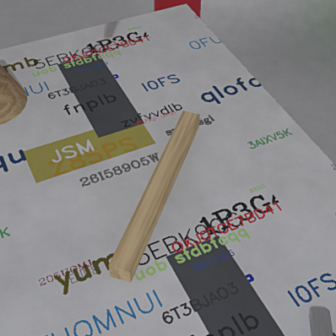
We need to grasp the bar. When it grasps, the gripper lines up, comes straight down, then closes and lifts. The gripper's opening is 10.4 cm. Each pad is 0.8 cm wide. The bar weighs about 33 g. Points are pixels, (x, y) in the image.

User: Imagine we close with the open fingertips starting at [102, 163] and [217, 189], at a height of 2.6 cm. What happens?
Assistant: The fingers miss it, and close on air.
